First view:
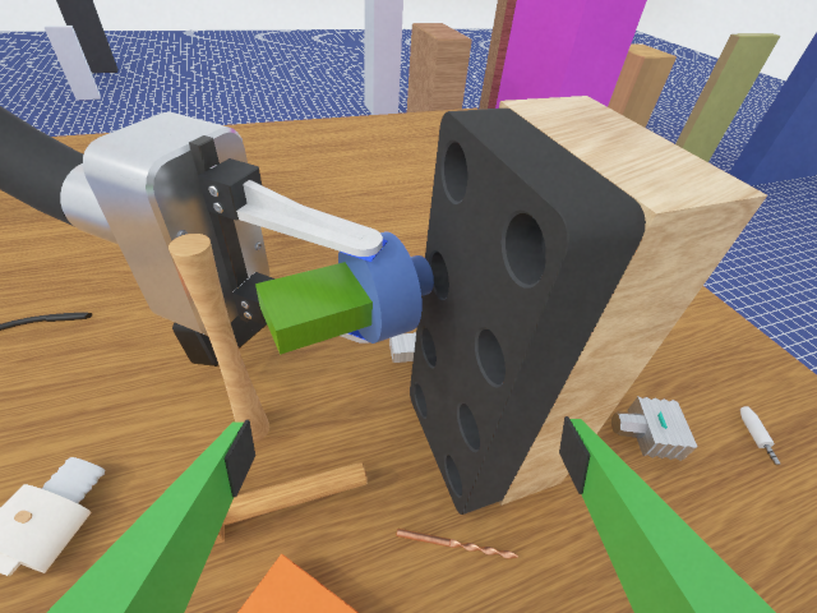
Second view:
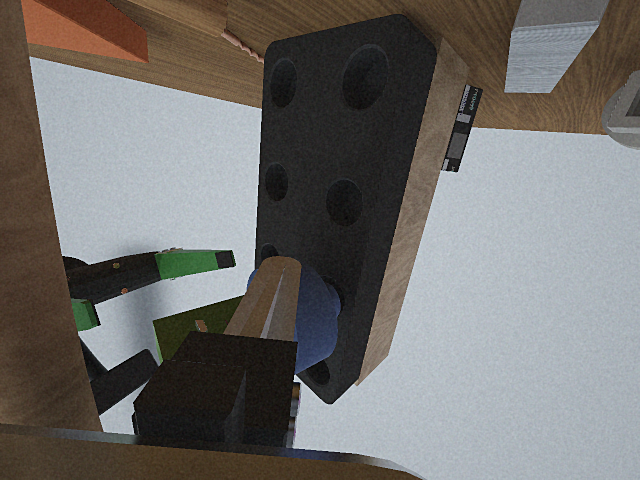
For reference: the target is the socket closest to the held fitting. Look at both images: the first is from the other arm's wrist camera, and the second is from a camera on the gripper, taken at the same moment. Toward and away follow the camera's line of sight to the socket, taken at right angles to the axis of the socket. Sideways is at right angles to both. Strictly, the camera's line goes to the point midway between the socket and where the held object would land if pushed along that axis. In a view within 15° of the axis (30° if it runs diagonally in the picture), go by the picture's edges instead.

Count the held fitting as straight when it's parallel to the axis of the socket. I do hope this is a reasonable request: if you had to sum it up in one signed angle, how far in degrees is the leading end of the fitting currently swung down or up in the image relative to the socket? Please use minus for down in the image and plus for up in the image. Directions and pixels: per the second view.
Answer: -6°

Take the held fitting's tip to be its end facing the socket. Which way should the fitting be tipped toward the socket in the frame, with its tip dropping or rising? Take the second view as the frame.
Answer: rising

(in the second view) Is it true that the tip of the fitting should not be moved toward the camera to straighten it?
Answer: Yes

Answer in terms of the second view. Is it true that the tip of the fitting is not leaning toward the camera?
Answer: No

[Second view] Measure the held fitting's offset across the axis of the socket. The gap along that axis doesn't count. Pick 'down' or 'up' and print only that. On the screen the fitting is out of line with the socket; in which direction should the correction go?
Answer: up

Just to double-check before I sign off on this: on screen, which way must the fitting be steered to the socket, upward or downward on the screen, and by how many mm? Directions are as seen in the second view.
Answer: Upward, 2.2 mm

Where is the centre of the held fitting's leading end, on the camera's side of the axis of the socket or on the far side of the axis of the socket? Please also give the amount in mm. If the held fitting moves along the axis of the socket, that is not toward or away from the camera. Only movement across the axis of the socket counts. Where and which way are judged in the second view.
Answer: 5.5 mm to the camera's side

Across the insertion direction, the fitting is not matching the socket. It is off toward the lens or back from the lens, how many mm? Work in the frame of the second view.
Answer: Toward the lens, 5.5 mm.
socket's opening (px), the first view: [438, 275]
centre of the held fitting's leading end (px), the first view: [423, 274]
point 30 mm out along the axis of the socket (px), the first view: [378, 286]
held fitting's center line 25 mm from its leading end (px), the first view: [377, 287]
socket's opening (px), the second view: [327, 296]
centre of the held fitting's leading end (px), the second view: [328, 300]
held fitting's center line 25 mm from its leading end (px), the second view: [287, 315]
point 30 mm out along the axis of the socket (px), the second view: [285, 316]
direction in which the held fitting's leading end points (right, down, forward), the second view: [0.78, -0.14, 0.60]
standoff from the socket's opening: 5.4 mm
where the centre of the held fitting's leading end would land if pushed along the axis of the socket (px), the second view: [334, 296]
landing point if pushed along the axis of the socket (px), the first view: [433, 272]
